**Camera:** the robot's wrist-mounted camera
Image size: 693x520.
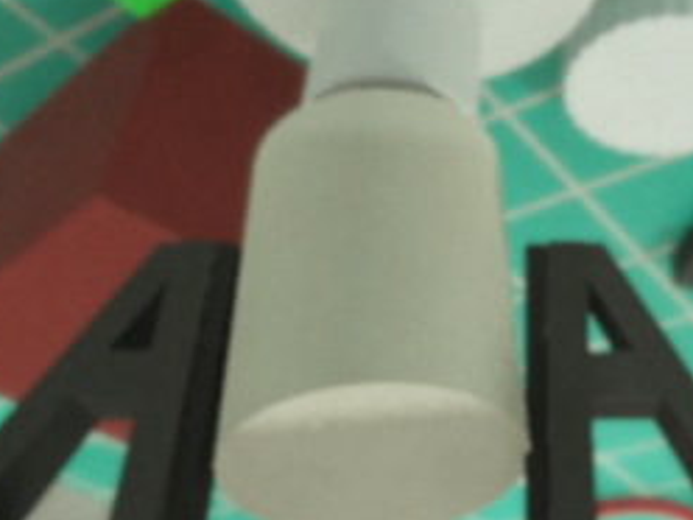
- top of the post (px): (387, 135)
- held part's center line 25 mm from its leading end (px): (375, 435)
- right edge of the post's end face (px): (475, 145)
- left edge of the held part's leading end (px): (255, 167)
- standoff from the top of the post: 5.7 mm
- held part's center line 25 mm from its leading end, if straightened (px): (342, 446)
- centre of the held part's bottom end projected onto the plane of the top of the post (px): (385, 125)
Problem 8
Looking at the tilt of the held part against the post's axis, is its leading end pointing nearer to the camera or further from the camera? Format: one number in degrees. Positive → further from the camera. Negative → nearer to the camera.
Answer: 4
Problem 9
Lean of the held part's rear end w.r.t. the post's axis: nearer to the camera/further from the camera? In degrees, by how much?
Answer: nearer, 4°
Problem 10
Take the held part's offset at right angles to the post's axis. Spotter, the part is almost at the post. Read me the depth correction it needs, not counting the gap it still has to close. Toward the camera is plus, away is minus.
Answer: -1.4 mm
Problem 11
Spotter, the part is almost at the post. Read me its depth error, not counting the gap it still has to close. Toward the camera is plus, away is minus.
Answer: +1.4 mm
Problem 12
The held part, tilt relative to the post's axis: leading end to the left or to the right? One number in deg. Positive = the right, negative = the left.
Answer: -5
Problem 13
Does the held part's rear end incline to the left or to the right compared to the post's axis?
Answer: right
